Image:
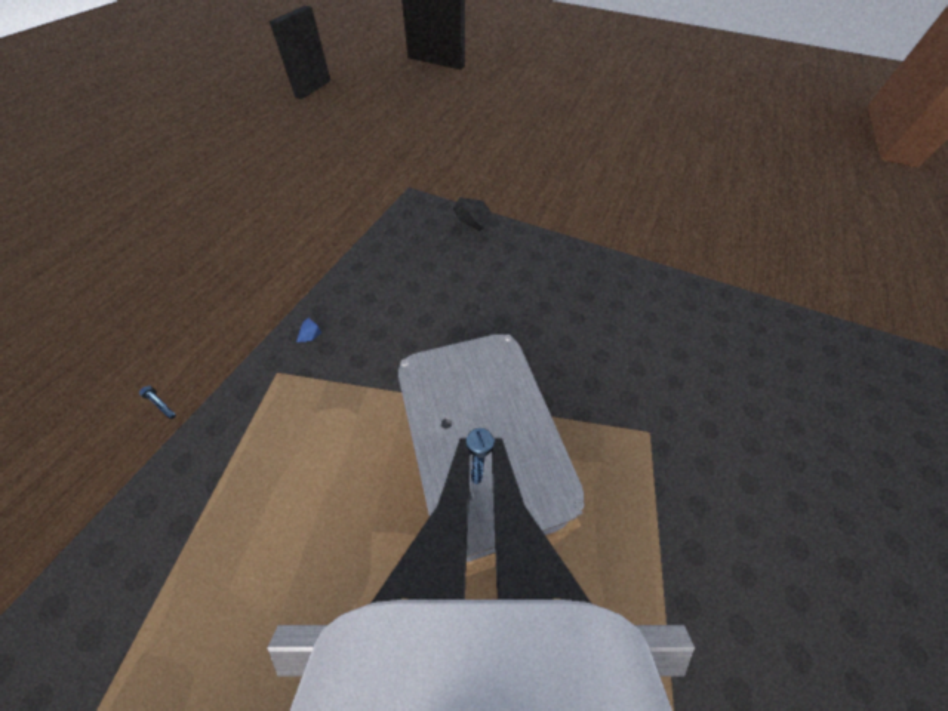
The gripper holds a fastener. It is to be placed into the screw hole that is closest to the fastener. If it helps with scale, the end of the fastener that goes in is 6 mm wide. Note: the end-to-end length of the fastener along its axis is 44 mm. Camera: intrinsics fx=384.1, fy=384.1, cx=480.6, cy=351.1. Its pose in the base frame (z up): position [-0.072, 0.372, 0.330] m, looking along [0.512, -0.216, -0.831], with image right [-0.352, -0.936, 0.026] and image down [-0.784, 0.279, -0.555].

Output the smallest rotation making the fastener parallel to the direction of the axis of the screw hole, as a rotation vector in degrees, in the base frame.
[-3, -5, 0]
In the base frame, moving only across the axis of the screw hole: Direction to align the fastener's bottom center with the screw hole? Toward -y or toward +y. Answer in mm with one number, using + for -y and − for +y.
-6.9
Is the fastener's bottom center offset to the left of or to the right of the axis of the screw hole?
Right
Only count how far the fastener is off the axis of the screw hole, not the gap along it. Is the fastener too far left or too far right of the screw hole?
right
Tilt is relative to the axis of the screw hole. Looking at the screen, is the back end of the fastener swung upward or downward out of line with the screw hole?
upward
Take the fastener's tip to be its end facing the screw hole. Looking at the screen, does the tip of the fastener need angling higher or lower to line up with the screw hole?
Higher
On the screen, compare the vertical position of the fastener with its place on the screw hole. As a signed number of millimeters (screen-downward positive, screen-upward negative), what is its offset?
-5.7 mm
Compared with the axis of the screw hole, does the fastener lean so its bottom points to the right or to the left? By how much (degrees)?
1° left
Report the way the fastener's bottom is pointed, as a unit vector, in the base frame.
[-0.09, 0.05, -0.99]
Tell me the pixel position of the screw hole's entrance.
(466, 495)
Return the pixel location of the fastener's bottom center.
(476, 478)
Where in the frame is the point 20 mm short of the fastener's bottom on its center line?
(478, 462)
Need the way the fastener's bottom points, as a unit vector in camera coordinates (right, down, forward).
[-0.04, 0.63, 0.77]
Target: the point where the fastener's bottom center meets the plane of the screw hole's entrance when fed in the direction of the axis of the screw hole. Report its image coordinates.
(476, 484)
